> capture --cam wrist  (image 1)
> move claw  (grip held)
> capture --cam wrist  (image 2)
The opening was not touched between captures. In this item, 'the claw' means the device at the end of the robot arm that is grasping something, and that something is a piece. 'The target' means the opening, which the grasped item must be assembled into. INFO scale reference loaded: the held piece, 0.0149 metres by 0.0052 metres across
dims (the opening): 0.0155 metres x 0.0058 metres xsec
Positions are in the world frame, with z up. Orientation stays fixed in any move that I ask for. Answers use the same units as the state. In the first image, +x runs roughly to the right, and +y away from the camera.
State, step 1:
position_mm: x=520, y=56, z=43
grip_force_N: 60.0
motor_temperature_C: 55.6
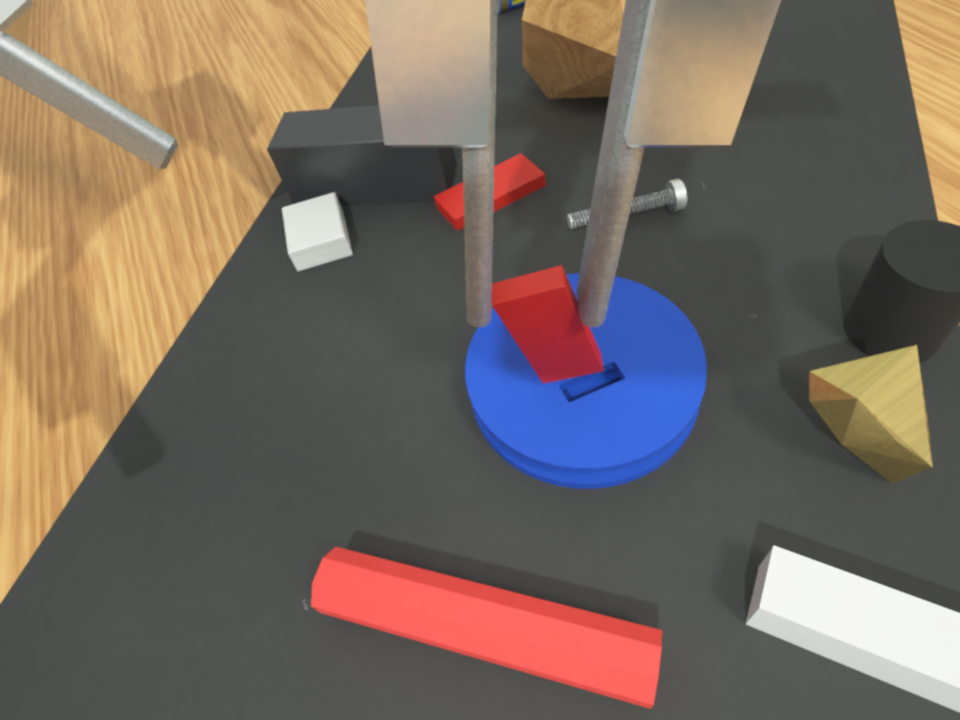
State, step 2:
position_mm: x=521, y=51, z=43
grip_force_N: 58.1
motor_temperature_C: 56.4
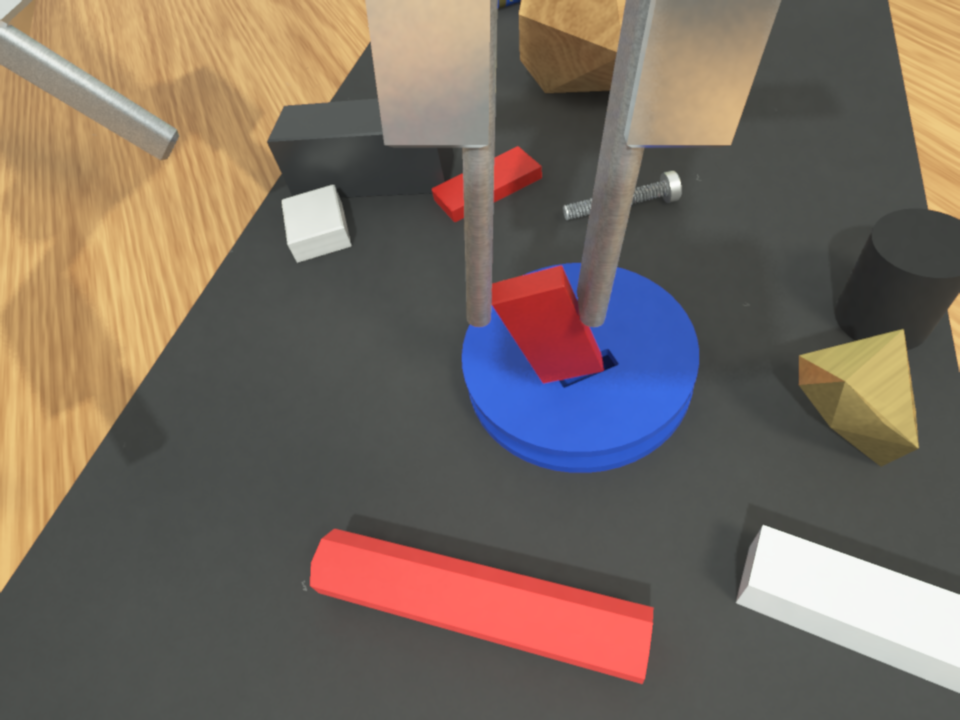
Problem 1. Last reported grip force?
58.1 N
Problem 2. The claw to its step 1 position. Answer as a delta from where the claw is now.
x=-1, y=5, z=0
